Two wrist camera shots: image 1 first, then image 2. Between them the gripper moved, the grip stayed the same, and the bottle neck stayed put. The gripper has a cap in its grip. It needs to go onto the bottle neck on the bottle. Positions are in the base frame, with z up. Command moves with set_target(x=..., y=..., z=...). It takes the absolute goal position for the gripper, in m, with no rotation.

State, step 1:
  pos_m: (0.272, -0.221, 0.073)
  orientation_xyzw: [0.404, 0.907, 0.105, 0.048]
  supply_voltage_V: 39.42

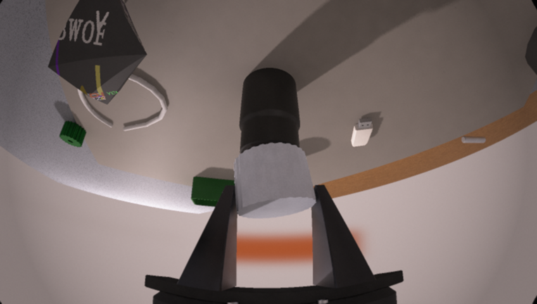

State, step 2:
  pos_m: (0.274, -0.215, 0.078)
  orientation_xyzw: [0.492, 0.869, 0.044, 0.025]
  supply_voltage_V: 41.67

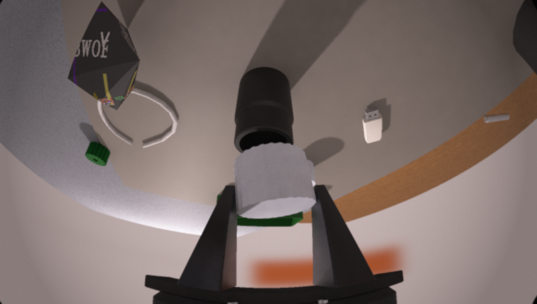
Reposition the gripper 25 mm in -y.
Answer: set_target(x=0.274, y=-0.240, z=0.078)
